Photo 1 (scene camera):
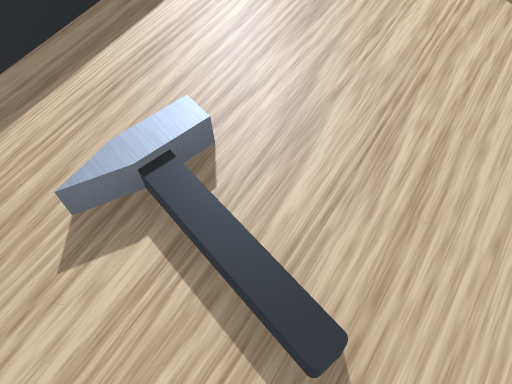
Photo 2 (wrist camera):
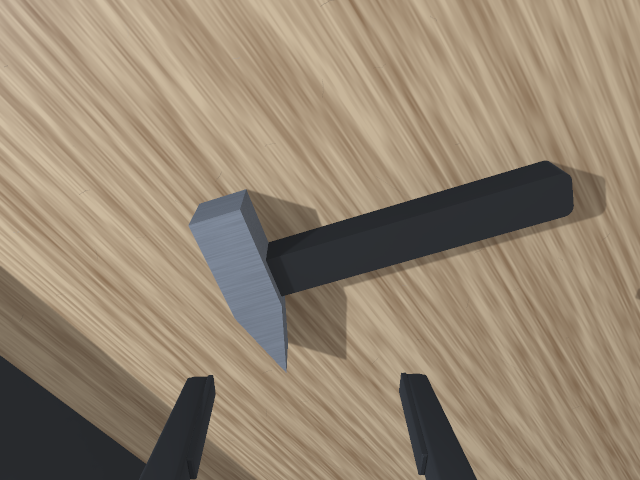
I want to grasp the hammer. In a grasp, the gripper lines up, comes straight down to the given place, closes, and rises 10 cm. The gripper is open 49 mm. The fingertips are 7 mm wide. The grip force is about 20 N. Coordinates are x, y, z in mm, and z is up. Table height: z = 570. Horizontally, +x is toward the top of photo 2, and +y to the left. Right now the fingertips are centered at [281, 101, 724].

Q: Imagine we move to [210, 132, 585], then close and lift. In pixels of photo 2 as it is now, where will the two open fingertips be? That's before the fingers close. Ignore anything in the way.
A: [215, 302] and [298, 301]

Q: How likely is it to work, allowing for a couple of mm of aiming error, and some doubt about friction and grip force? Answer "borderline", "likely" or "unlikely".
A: likely

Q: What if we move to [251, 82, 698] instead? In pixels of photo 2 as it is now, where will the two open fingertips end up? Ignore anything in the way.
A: [293, 392] and [434, 390]

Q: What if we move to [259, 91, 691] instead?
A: [266, 360] and [406, 358]

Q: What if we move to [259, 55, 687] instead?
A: [367, 350] and [502, 349]

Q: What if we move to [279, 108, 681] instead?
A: [215, 296] and [356, 295]

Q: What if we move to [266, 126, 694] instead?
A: [160, 352] and [307, 351]

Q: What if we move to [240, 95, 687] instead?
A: [260, 392] and [390, 390]

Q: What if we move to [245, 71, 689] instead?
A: [324, 386] and [456, 384]
